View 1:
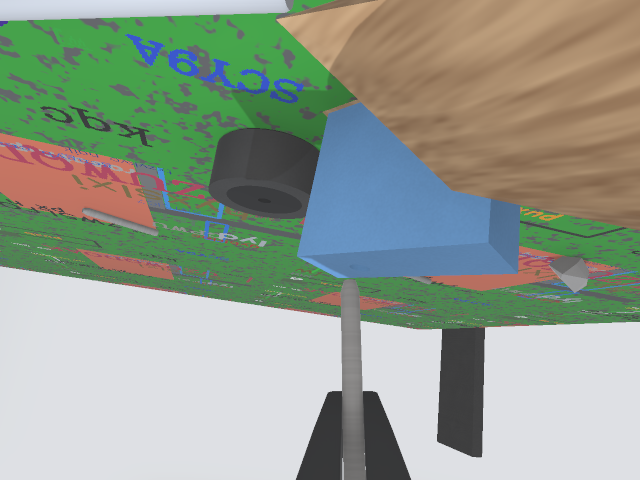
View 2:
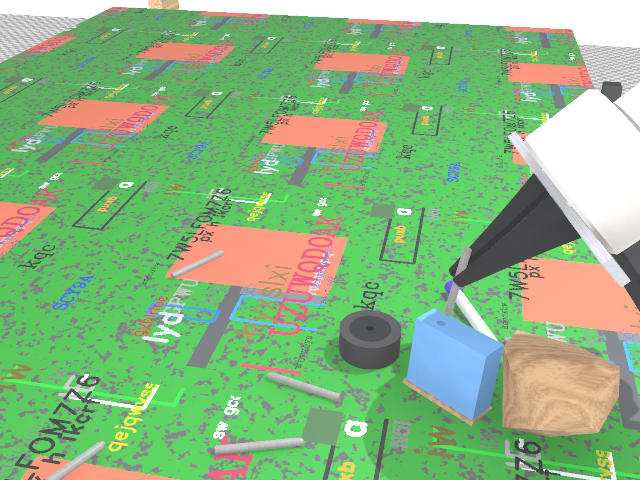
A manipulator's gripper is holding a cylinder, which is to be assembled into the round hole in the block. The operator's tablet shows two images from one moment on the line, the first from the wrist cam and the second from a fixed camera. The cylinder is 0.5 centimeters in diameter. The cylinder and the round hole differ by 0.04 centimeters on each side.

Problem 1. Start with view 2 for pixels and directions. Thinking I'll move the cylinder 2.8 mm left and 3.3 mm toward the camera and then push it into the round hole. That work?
No. Swing the cylinder's rear end 5.2° left and 9.6° away from the camera, pivoting on its tip. Then make that move, and guide it straight in.
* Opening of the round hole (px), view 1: (359, 268)
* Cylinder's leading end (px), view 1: (349, 281)
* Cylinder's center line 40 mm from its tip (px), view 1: (353, 445)
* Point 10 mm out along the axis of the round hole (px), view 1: (354, 302)
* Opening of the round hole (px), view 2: (441, 323)
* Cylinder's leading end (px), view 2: (447, 314)
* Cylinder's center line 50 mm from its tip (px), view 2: (466, 253)
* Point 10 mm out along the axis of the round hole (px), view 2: (443, 310)
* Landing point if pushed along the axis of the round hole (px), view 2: (446, 321)
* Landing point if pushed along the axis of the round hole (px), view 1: (352, 262)
